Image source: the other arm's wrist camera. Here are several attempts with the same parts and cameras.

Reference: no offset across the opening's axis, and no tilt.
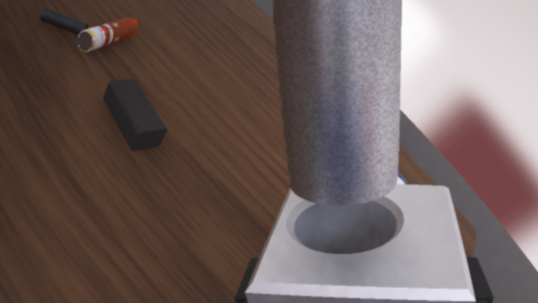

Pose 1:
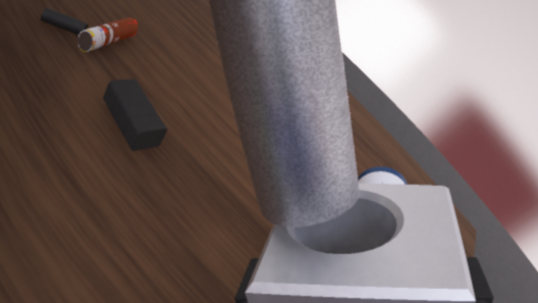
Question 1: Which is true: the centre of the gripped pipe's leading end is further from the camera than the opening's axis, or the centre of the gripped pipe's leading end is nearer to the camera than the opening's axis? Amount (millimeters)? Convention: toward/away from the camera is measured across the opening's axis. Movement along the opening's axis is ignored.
Further, 4.1 mm
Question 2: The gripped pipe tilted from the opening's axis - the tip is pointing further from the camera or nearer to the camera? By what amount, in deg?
0 degrees
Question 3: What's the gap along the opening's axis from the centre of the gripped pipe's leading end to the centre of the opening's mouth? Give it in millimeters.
5.3 mm

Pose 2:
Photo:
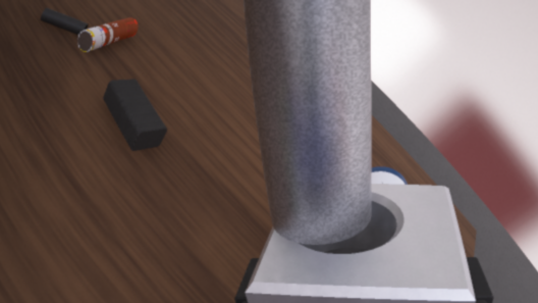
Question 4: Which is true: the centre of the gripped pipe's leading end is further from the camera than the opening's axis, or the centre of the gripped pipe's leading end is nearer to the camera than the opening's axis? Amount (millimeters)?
Further, 2.2 mm
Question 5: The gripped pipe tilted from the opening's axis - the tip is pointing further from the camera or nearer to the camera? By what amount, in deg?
0 degrees
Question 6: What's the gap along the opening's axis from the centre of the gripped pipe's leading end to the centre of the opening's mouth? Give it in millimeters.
0.1 mm

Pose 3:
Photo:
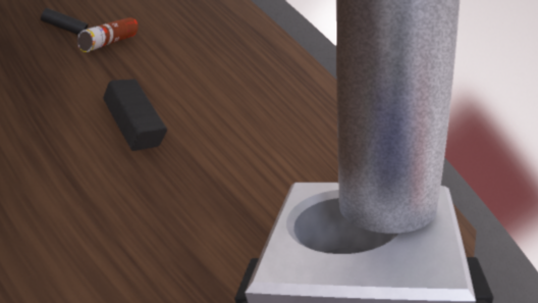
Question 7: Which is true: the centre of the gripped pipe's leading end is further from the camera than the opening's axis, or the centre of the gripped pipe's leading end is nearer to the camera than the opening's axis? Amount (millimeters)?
Further, 5.1 mm
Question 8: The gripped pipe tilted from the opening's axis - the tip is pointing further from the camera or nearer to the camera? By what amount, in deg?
0 degrees
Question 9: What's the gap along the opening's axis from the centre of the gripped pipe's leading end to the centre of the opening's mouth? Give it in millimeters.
1.2 mm

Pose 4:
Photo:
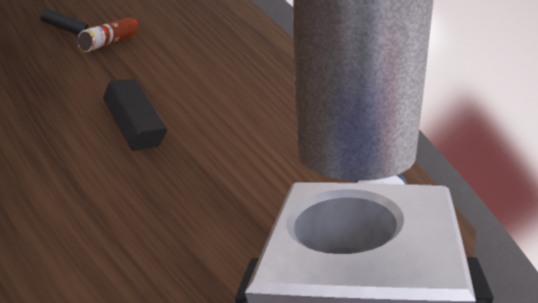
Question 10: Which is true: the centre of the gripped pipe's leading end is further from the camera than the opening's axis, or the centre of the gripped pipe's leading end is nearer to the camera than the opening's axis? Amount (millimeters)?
Nearer, 4.3 mm
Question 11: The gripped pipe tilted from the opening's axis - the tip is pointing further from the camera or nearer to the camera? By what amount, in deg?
Further, 4 degrees
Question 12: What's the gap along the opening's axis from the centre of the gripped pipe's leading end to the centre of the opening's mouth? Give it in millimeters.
22.7 mm

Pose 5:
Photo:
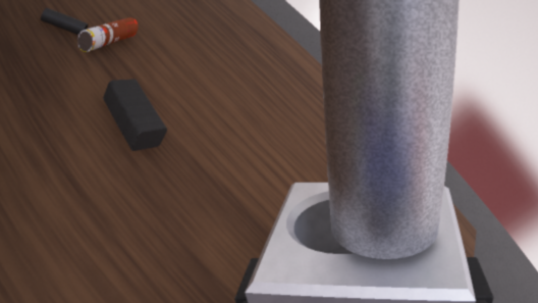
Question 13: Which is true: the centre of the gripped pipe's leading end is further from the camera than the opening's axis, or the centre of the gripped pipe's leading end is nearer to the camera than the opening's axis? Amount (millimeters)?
Nearer, 6.4 mm
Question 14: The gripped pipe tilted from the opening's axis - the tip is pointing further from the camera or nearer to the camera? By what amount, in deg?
0 degrees
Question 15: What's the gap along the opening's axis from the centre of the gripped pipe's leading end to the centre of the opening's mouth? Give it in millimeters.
1.5 mm

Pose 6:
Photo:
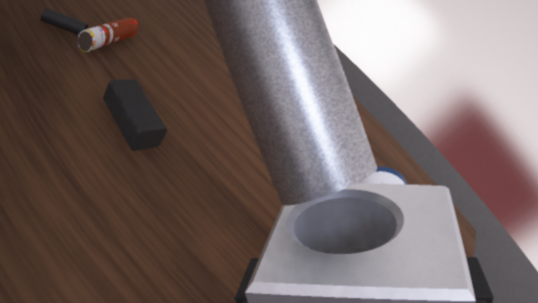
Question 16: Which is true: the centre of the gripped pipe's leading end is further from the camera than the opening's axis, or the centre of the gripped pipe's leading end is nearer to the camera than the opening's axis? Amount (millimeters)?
Further, 4.3 mm
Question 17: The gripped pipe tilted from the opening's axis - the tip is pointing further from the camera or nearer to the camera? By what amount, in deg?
Nearer, 17 degrees
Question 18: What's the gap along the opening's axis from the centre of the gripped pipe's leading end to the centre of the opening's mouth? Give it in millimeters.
9.0 mm

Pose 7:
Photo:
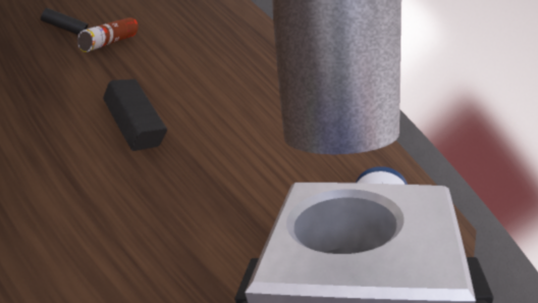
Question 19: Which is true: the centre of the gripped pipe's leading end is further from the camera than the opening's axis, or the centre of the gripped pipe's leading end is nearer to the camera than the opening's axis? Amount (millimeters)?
0.0 mm
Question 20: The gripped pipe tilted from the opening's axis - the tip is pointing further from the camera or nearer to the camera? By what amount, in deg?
0 degrees
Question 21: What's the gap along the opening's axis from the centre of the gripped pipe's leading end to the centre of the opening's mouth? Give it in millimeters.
26.2 mm
